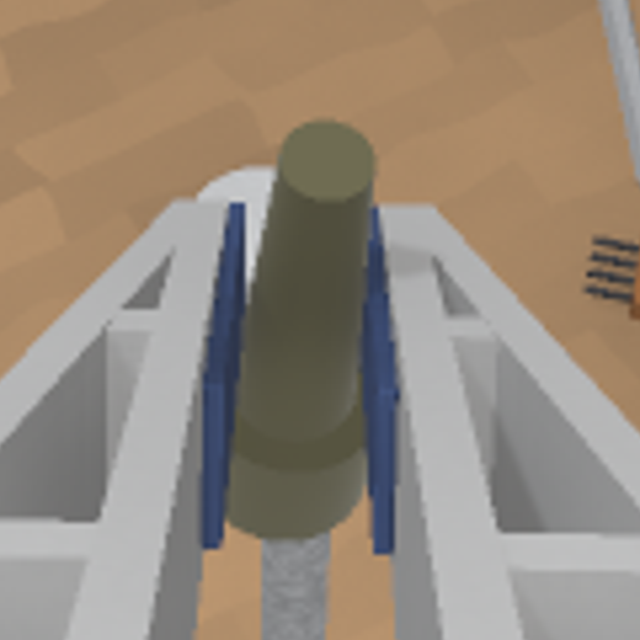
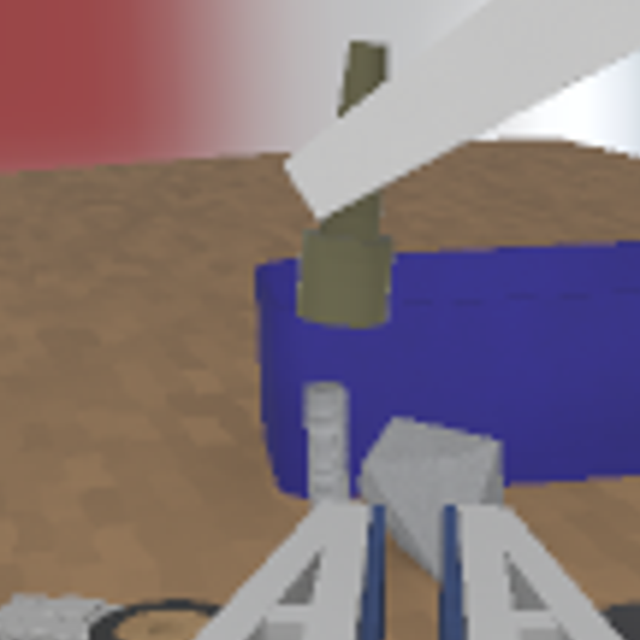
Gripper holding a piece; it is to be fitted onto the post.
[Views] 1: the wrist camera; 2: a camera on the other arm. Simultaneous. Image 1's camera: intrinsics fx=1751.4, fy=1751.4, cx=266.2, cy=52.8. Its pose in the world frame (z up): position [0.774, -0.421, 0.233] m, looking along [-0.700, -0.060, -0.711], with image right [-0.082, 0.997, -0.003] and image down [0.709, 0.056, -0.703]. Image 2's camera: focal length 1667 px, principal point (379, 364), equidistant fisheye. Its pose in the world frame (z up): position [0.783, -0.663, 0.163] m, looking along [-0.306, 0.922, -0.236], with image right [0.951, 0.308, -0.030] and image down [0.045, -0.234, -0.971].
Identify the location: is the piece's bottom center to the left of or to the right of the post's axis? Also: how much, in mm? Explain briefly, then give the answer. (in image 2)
Bottom at (340, 318), post at (324, 387)
Gap along the axis ≈ 11.4 mm
Pushed straight on, it lands at (343, 389)
Its miss has a component of 18.0 px right
Scale that way ≈ 6.41 px/mm
Offset = 18.0 / 6.41 = 2.8 mm
So: right, 2.8 mm

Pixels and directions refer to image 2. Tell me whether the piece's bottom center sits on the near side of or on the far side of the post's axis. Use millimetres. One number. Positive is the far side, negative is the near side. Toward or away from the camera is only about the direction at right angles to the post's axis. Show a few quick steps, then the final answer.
Image 2: bottom at (340, 318), post at (324, 387)
Image 1: bottom at (282, 458), post at (295, 497)
Let g be the gap along the axis, d the offset away from image 2's camera, and s the offset to the right in image 2
s ≈ 2.8 mm
In image 2 it looks 10.6 mm out along the axis: 0.97 g + 0.25 d = 10.6
In image 1 it looks -1.1 mm across the axis (right is positive): 0.96 d + 0.29 s = -1.1
Solving: g = 11.4 mm, d = -2.0 mm
So: -2.0

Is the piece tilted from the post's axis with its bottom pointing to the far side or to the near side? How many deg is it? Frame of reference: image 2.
near side, 1°

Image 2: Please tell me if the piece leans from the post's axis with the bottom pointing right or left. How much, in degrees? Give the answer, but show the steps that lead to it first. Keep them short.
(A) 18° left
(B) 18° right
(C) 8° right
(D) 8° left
Bottom at (340, 318)
30 mm back along its center line: (360, 126)
If it were straight, that would be at (333, 125)
The difference has a component of 26.8 px right
At about 6.63 px/mm, that's 26.8 / 6.63 = 4.0 mm
Its back end leans asin(4.0 / 30) = 8° that way, so its bottom points left
So: D

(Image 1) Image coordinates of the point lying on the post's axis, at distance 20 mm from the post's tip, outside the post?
(298, 363)

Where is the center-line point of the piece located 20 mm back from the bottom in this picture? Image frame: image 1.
(300, 339)

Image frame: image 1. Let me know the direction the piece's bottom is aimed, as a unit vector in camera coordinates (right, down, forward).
[-0.06, 0.61, 0.79]

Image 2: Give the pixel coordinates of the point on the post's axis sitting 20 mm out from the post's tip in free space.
(320, 262)

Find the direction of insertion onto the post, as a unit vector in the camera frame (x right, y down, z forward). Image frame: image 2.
[0.03, 0.97, 0.24]

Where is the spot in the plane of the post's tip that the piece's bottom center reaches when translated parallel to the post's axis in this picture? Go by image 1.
(281, 531)
